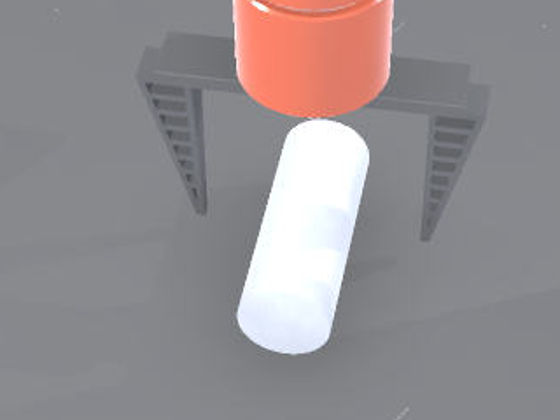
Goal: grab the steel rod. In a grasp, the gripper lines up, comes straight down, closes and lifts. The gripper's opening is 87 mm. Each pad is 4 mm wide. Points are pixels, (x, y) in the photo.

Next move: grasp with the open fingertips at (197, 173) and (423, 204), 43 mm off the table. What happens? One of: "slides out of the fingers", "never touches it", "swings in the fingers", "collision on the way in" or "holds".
never touches it
